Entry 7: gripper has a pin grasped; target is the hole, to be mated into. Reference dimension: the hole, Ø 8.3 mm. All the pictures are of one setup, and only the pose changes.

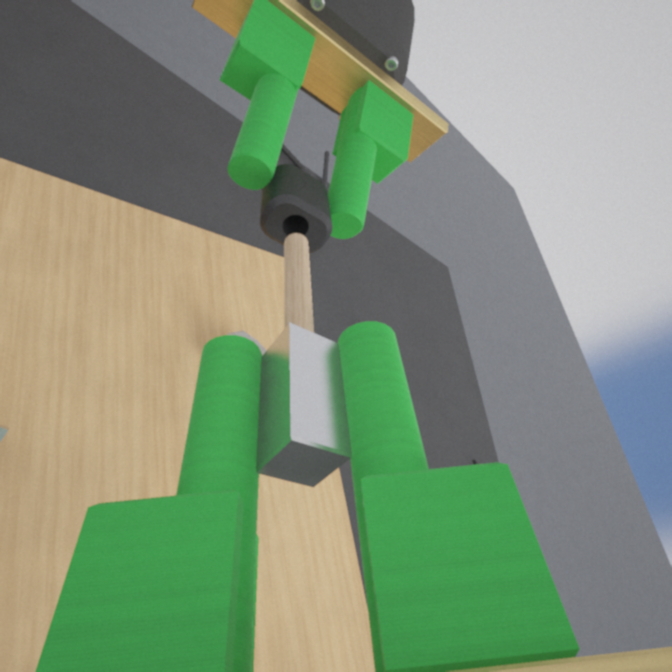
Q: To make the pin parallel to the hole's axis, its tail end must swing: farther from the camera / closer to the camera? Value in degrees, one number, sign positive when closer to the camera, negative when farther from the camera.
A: 0
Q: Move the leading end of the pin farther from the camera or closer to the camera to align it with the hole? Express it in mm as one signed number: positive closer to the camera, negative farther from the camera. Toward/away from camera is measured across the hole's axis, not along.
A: 0.0
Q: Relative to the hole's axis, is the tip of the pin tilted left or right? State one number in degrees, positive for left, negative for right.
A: 0
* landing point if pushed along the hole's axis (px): (295, 226)

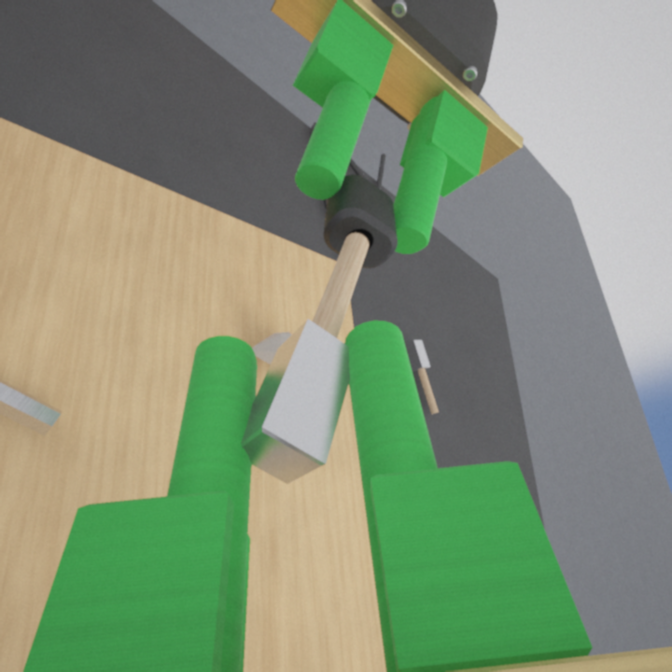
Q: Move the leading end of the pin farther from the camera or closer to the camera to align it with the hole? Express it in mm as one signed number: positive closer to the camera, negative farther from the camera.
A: -1.3
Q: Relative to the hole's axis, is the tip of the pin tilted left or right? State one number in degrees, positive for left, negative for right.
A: -12
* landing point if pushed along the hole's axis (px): (356, 236)

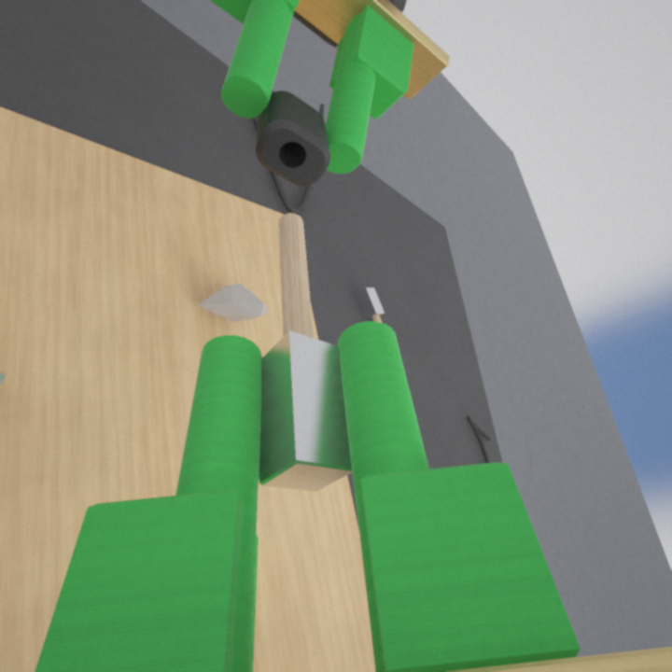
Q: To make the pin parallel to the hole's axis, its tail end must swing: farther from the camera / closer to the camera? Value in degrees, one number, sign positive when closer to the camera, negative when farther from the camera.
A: 6
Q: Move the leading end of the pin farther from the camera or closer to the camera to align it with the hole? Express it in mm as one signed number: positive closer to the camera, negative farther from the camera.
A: 8.4
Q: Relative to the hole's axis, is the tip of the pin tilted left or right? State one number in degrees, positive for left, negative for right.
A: 1
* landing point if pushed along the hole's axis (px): (288, 180)

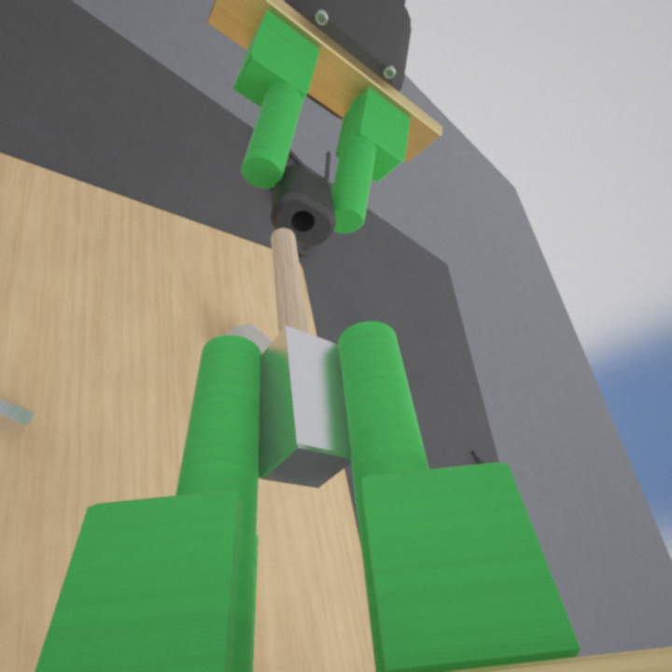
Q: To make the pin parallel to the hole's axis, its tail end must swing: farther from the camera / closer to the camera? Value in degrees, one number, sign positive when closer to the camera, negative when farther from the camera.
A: 3
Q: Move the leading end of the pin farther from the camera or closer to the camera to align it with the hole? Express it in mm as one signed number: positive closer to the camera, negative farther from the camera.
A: -8.8
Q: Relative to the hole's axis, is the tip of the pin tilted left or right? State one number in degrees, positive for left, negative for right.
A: 4
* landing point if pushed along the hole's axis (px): (283, 197)

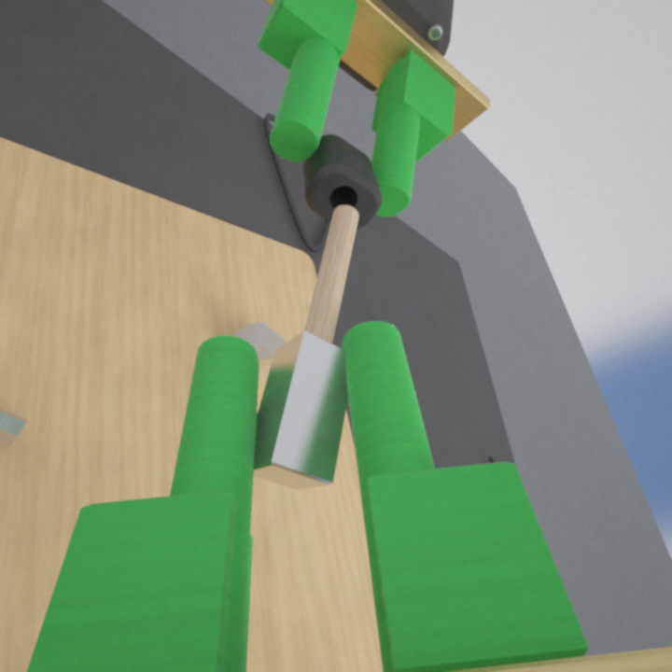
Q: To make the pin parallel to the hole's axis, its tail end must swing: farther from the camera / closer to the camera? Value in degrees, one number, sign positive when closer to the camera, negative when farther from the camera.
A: 12
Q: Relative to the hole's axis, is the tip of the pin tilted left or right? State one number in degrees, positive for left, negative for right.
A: -17
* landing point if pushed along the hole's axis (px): (343, 199)

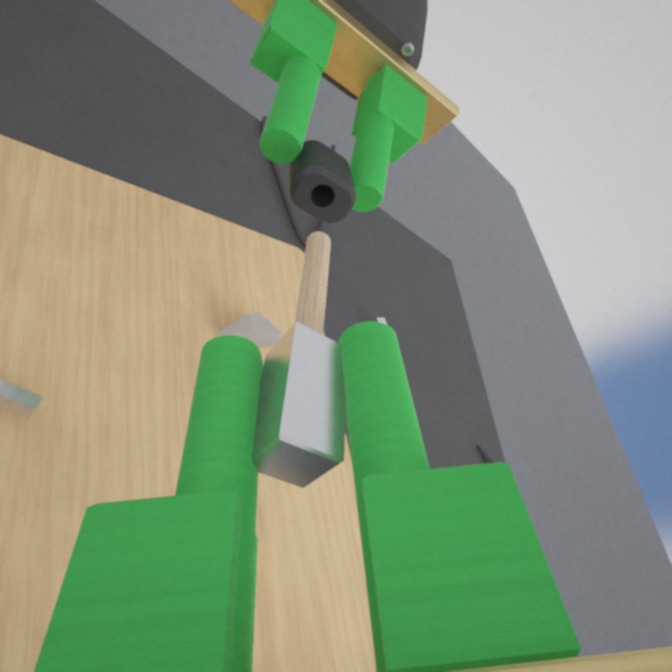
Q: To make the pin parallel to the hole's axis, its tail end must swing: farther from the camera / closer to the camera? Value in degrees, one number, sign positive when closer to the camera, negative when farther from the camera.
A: 0
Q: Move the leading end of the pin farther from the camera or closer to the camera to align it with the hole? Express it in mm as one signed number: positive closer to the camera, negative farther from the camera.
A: 0.2
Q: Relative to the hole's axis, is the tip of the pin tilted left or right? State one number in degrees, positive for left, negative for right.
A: -7
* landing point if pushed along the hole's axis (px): (314, 197)

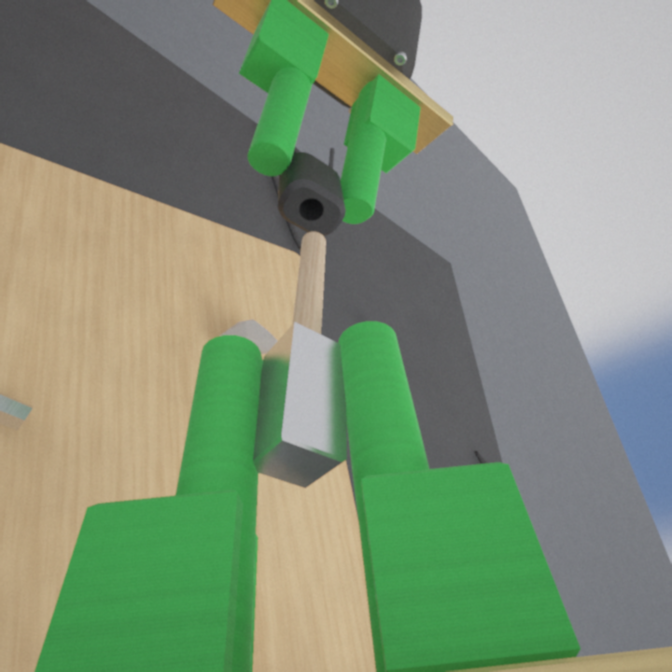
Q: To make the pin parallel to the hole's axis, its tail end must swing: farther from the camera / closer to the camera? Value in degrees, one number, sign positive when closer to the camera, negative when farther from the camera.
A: 0
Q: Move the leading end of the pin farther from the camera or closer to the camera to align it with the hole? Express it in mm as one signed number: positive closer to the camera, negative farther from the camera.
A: -1.6
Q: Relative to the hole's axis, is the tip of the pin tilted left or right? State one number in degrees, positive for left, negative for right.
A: -5
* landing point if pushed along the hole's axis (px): (311, 205)
